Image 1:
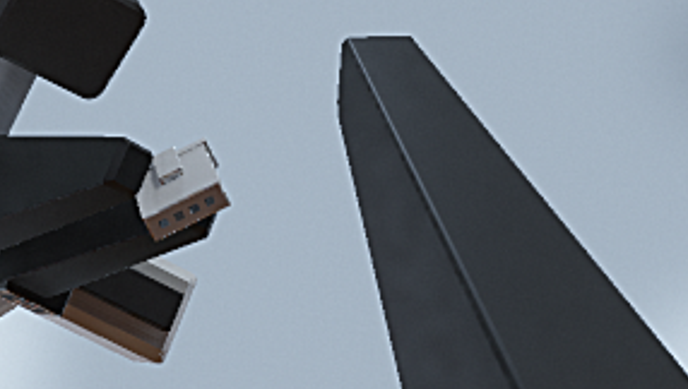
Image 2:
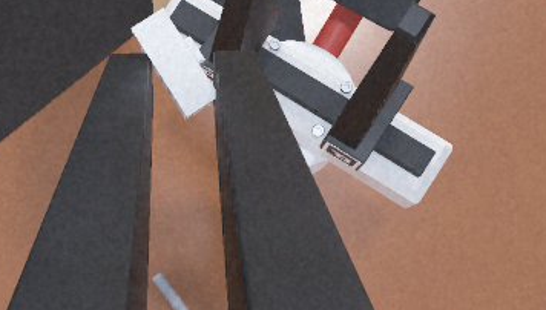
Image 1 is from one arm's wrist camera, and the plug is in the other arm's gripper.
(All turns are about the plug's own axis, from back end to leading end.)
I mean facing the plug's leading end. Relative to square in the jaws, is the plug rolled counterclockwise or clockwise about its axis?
clockwise
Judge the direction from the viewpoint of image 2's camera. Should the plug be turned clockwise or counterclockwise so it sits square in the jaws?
clockwise
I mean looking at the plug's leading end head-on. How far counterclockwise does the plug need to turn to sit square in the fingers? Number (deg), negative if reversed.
31
